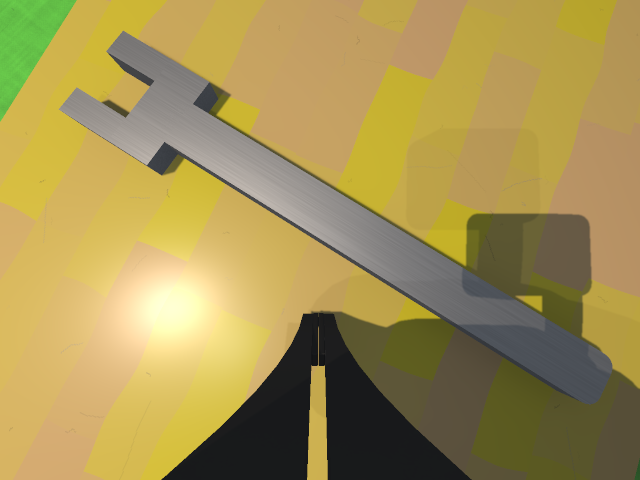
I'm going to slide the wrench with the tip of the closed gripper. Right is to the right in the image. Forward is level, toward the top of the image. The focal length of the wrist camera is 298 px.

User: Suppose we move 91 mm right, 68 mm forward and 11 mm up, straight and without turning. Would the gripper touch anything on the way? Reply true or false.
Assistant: true

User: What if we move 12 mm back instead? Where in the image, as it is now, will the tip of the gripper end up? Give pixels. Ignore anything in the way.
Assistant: [318, 344]

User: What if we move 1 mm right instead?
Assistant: [320, 317]
